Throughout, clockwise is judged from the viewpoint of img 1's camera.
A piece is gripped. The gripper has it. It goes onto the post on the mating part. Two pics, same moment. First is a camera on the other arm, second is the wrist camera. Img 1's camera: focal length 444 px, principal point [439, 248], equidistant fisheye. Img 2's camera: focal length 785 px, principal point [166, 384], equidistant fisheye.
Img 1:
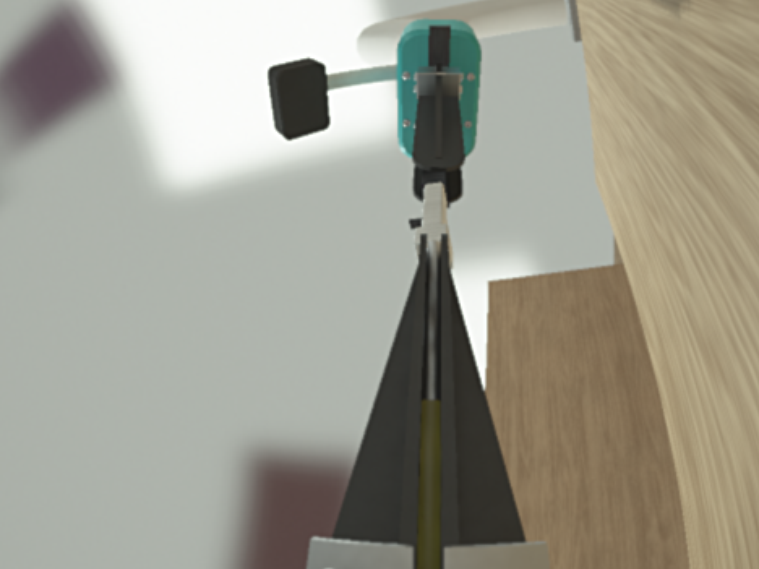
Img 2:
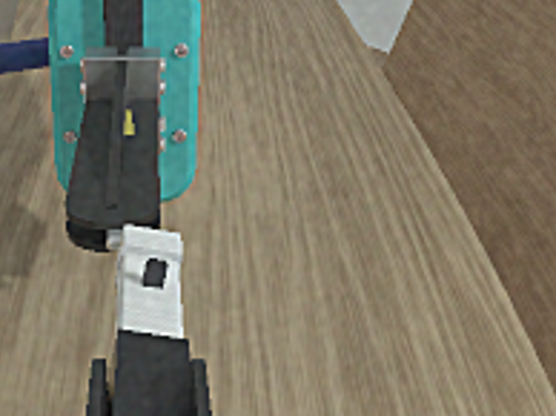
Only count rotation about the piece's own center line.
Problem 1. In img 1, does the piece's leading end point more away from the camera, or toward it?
toward
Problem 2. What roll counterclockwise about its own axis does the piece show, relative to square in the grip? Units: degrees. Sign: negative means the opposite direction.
11
